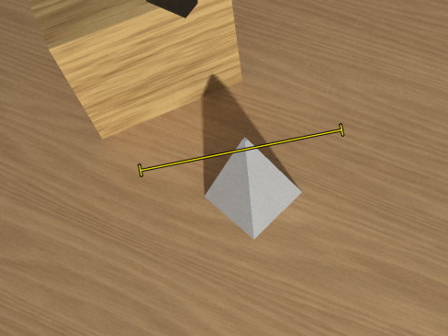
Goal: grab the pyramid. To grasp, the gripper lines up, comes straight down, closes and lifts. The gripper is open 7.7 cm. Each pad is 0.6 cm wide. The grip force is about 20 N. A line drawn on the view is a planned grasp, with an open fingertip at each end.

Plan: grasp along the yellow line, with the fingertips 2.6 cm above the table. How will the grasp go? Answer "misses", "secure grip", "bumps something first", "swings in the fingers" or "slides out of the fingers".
slides out of the fingers
